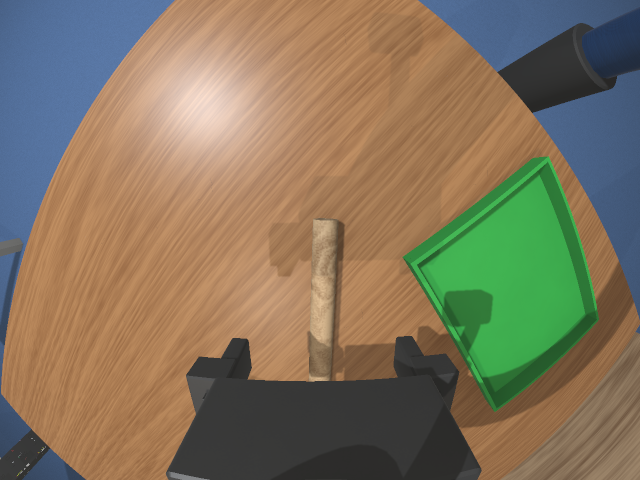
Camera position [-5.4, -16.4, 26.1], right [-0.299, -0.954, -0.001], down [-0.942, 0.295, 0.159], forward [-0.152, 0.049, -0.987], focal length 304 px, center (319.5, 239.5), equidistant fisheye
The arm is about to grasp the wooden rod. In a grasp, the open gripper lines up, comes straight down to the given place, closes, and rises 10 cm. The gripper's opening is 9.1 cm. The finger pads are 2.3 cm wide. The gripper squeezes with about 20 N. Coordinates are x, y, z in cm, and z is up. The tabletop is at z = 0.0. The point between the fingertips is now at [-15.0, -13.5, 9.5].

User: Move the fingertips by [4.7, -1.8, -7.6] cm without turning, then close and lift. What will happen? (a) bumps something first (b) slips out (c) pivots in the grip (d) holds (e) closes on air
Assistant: b

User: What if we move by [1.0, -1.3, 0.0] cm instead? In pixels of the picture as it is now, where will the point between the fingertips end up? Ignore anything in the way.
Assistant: [338, 335]

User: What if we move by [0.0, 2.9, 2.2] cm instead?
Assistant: [274, 385]

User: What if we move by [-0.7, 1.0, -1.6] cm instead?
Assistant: [310, 355]

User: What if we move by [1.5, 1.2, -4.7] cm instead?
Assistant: [300, 311]

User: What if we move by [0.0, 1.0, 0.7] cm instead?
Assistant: [306, 365]

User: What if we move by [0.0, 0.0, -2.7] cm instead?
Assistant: [322, 335]

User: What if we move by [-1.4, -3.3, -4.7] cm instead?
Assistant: [367, 327]

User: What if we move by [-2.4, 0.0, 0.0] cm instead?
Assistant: [333, 383]
